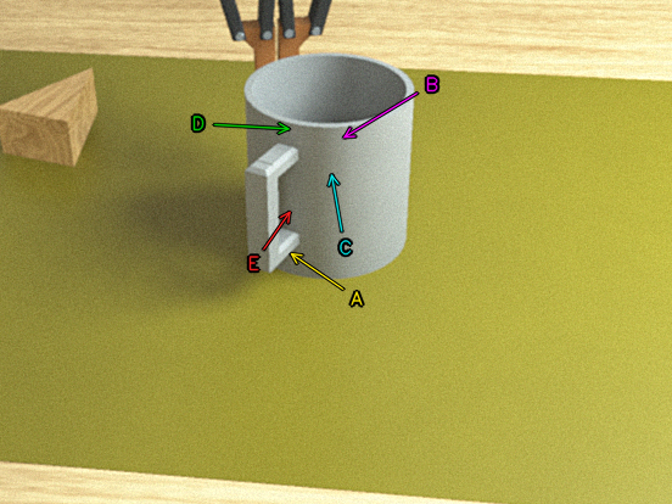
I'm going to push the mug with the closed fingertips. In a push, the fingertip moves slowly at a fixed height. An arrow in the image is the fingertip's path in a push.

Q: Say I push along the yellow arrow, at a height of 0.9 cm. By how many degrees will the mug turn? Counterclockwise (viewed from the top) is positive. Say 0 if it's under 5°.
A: -21
